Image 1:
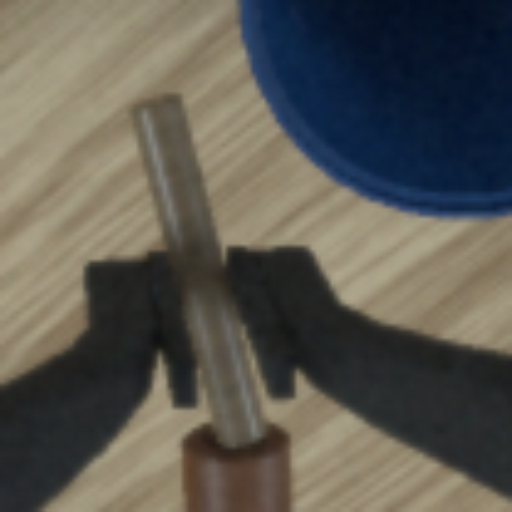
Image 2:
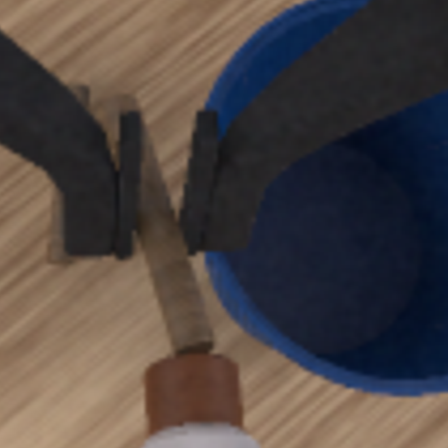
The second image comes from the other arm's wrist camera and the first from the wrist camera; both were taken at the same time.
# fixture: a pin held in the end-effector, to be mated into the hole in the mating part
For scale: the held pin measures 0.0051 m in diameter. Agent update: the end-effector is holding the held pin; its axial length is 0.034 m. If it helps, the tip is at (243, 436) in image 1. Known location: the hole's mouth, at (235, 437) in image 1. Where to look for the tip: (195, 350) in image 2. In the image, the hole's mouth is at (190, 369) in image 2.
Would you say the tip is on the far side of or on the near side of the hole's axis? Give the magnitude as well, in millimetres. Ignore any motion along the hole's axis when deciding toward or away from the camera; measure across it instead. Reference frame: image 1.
2.8 mm to the near side
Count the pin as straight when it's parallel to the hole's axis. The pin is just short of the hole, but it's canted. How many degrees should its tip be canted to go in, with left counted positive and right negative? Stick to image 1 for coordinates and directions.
+11.4°
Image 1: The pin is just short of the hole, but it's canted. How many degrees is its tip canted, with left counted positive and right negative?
-11.4°
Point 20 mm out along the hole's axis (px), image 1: (227, 244)
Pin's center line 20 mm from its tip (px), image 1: (193, 246)
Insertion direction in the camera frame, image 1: [0.06, 0.97, 0.23]
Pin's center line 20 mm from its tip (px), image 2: (149, 201)
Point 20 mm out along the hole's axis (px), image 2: (177, 216)
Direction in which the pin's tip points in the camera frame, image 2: [0.25, 0.92, -0.31]
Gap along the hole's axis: 1.1 mm
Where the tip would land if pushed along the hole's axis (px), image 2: (196, 359)
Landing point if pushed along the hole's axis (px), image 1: (243, 447)
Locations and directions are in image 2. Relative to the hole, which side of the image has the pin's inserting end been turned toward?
Right
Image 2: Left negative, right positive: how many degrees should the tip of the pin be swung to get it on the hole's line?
-11.4°
